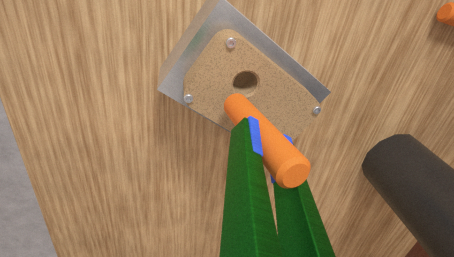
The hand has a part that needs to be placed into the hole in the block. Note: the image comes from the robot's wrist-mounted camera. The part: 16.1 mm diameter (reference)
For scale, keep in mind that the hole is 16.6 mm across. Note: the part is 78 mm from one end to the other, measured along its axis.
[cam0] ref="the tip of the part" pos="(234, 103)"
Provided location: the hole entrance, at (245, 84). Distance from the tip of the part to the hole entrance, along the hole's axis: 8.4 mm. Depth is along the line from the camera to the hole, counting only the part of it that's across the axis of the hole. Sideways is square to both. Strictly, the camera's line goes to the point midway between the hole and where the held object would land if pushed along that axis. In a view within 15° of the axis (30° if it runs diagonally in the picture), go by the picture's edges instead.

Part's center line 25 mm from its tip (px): (248, 120)
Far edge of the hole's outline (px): (250, 94)
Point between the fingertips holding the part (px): (262, 134)
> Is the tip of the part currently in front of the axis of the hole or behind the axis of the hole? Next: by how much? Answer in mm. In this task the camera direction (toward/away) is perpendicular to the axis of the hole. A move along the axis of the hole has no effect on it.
5.1 mm behind
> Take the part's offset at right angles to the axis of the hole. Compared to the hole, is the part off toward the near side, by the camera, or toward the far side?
Toward the far side, 5.1 mm.
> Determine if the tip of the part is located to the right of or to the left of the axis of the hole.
Left
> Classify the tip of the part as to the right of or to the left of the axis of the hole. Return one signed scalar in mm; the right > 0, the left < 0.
-12.0
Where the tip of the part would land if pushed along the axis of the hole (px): (232, 98)
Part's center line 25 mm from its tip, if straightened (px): (242, 124)
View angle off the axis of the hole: 27.4 degrees
